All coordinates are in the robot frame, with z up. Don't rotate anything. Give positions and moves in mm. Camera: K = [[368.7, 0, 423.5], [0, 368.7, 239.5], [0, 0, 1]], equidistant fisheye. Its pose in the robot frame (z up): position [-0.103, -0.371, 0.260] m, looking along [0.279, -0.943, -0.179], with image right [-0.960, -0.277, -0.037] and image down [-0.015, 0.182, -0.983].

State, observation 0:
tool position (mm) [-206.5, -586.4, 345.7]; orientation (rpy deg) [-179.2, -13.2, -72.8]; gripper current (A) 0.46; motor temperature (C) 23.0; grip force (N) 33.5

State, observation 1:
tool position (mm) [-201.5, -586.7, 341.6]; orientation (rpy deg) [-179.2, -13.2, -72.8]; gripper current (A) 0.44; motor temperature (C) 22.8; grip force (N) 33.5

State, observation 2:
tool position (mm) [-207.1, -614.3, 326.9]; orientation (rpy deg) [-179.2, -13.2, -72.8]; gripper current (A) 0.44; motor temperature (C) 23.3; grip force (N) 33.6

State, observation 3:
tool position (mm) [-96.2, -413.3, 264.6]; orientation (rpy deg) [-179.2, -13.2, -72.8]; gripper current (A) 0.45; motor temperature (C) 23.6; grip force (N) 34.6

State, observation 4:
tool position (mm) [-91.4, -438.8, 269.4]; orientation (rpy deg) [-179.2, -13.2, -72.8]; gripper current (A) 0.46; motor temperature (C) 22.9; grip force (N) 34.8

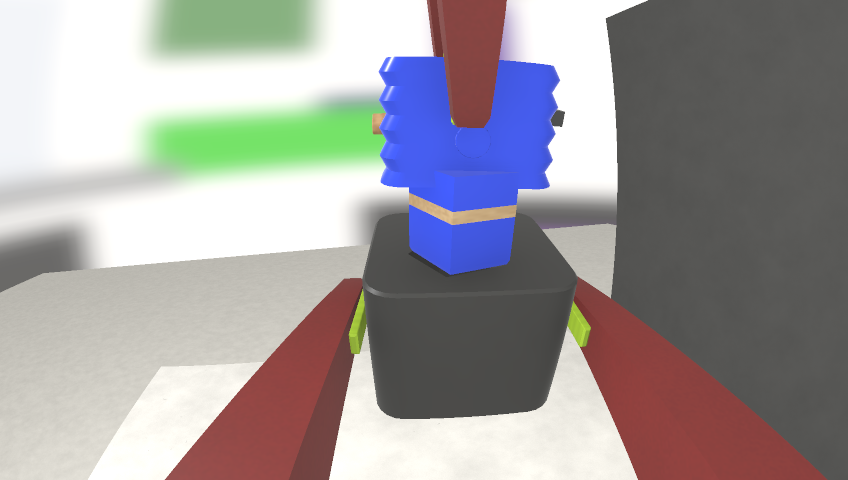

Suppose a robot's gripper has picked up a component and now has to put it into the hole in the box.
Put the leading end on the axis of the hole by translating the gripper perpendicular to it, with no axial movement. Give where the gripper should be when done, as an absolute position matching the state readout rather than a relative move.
[-90.0, -443.2, 270.5]

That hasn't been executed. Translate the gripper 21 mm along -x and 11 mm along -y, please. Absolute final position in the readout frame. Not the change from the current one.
[-112.4, -449.8, 269.4]

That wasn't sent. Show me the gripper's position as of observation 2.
[-207.1, -614.3, 326.9]
